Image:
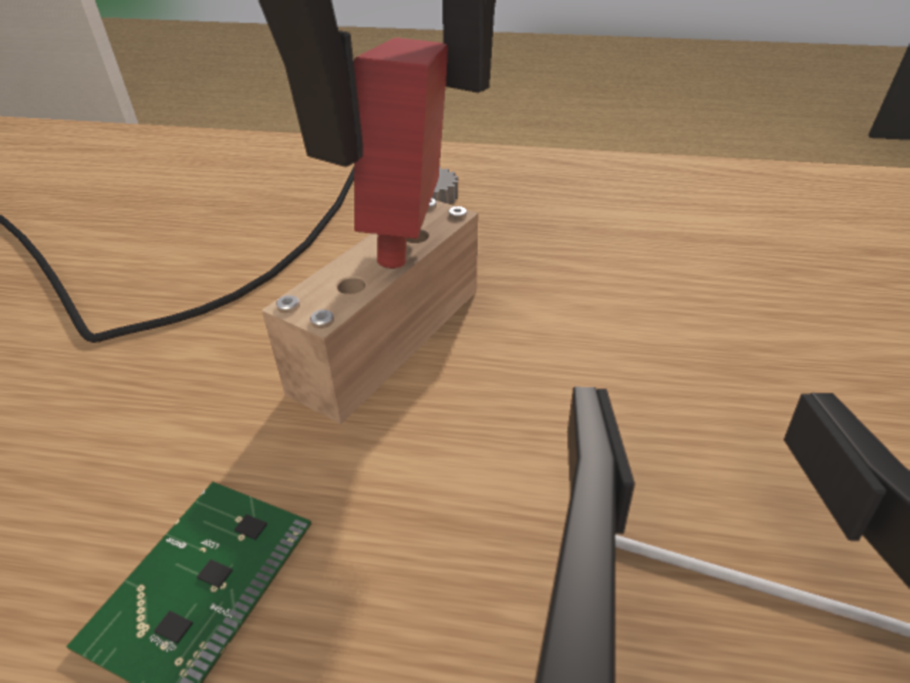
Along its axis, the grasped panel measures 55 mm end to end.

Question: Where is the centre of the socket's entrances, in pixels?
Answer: x=385, y=259
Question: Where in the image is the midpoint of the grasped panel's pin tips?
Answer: x=400, y=241
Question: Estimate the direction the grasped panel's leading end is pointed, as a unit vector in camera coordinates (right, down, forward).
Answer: [-0.09, 0.85, 0.52]
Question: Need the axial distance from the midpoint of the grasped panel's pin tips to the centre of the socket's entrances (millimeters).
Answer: 8.7 mm
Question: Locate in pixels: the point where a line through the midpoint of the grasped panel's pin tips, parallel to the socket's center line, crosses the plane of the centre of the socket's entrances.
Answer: x=402, y=264
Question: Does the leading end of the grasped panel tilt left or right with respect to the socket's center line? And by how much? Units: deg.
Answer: left, 6 degrees
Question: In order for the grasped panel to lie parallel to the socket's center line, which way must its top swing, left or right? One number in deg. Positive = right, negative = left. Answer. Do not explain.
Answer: -6
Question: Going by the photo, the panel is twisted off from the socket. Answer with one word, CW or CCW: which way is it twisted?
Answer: CCW
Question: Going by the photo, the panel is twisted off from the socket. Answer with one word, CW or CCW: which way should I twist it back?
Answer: CW
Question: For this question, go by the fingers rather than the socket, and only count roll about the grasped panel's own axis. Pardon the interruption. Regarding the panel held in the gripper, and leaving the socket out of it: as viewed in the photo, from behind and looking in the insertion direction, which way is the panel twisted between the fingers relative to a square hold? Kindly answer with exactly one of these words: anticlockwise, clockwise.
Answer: anticlockwise
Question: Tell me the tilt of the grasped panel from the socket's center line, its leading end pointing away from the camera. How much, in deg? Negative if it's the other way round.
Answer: -8
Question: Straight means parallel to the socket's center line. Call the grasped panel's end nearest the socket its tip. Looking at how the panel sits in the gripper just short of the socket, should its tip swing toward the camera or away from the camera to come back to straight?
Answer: Its tip should swing 8° away from the camera.
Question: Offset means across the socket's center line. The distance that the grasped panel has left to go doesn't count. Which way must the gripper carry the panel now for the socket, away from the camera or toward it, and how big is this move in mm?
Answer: Away from the camera, 4.0 mm.
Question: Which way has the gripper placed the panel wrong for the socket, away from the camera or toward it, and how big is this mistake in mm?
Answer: Toward the camera, 4.0 mm.
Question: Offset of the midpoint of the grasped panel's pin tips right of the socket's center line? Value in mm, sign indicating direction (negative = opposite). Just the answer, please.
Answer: 5.4
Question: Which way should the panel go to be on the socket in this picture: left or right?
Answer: left
